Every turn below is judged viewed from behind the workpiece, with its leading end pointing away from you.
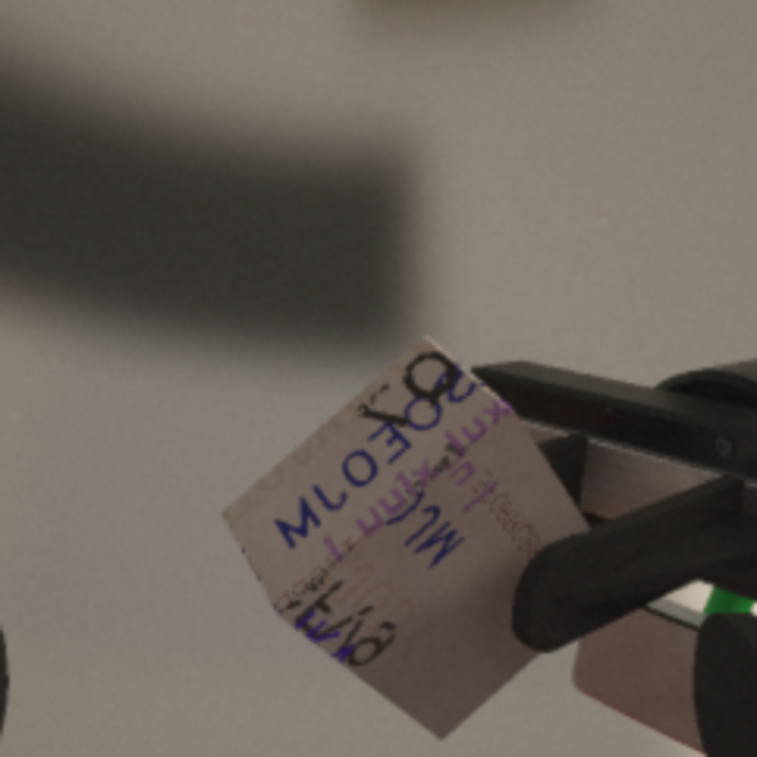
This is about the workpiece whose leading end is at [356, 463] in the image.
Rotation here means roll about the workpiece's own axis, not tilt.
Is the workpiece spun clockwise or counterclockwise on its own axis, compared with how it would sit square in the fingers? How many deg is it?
counterclockwise, 22 deg
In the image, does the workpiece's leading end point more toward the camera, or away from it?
toward
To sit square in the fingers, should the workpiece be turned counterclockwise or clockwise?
clockwise
